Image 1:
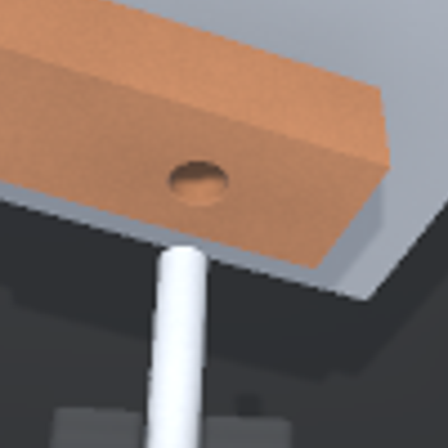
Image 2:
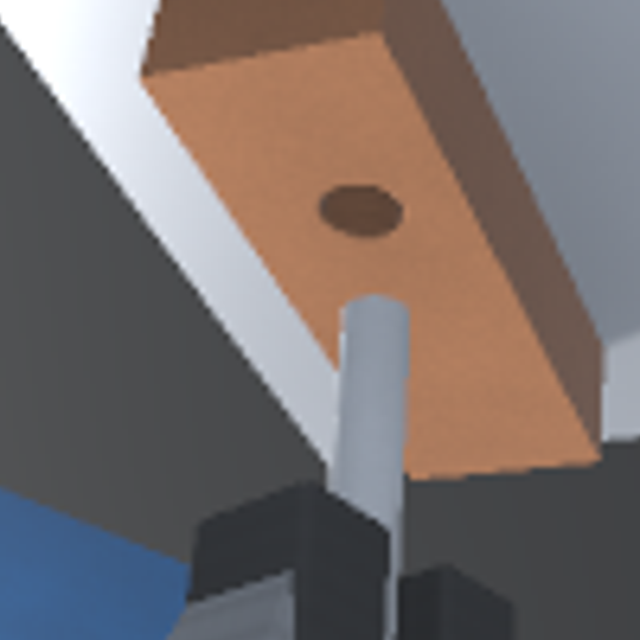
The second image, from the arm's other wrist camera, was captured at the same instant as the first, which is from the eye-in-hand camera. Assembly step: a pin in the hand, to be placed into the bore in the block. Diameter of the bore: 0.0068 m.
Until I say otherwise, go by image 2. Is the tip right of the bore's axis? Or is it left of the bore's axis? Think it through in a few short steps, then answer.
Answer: Tip at (376, 315), bore at (361, 212)
Gap along the axis ≈ 9.9 mm
Pushed straight in, it lands at (389, 213)
Its miss has a component of 28.1 px right
Scale that way ≈ 12.55 px/mm
Offset = 28.1 / 12.55 = 2.2 mm
So: Right
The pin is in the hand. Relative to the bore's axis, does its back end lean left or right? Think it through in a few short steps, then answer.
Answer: Tip at (376, 315)
10 mm back along its center line: (369, 426)
If it were straight, that would be at (361, 428)
The difference has a component of 7.9 px right
At about 13.8 px/mm, that's 7.9 / 13.8 = 0.6 mm
Its back end leans asin(0.6 / 10) = 3° that way, so its tip points left
So: Right
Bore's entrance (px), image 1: (198, 183)
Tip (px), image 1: (183, 260)
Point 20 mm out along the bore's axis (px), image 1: (194, 325)
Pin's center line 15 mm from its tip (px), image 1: (176, 379)
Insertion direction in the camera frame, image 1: [0.05, -0.67, 0.74]
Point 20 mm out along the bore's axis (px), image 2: (330, 427)
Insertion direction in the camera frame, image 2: [0.13, -0.73, 0.67]
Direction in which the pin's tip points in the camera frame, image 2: [0.07, -0.71, 0.70]
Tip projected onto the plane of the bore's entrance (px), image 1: (186, 193)
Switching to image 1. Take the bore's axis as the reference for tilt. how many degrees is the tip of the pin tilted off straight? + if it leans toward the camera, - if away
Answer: +4°
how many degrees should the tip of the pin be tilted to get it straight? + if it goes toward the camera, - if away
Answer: -4°
